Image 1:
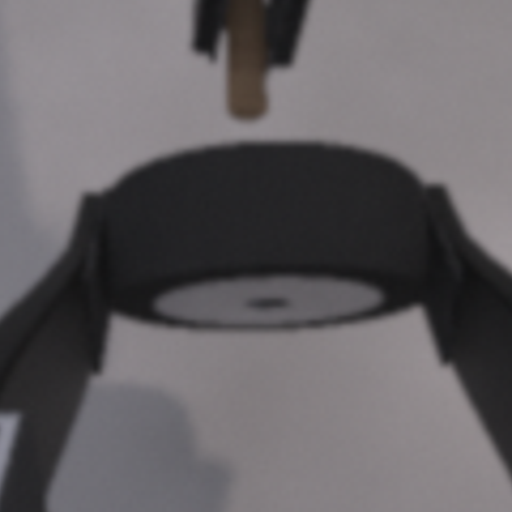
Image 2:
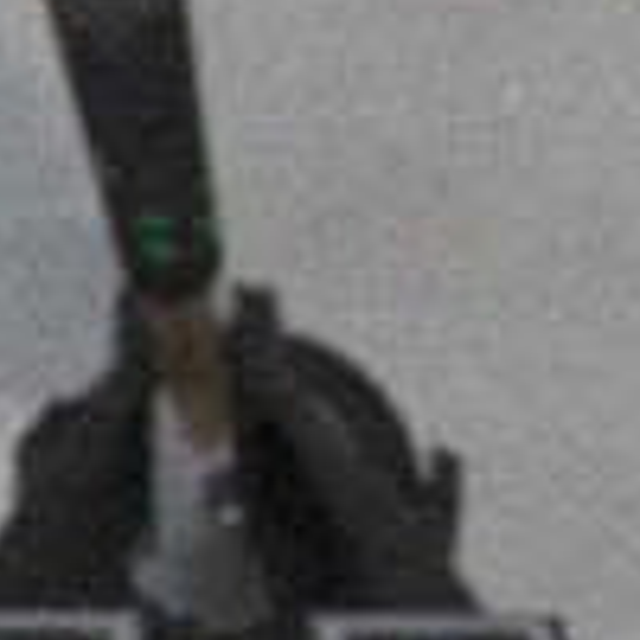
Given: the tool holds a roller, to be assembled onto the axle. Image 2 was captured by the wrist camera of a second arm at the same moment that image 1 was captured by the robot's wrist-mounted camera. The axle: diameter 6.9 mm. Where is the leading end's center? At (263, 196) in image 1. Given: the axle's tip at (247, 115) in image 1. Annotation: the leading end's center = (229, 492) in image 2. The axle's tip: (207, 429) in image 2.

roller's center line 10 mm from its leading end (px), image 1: (266, 256)
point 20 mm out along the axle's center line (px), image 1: (251, 229)
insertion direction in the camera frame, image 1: [-0.03, -0.96, 0.27]
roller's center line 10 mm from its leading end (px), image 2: (234, 516)
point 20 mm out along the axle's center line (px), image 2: (219, 485)
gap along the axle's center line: 15.2 mm
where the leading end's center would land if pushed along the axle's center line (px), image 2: (221, 449)
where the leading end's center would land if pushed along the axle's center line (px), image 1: (260, 109)
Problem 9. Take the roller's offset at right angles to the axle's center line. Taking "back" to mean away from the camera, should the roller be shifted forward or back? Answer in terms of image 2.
back
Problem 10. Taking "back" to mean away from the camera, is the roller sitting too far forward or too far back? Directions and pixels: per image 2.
too far forward
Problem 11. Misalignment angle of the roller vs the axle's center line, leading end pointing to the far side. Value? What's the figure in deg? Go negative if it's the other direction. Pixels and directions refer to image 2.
0
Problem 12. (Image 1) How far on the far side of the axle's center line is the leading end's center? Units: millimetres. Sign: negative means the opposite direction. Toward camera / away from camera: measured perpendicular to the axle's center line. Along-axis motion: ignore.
-2.3
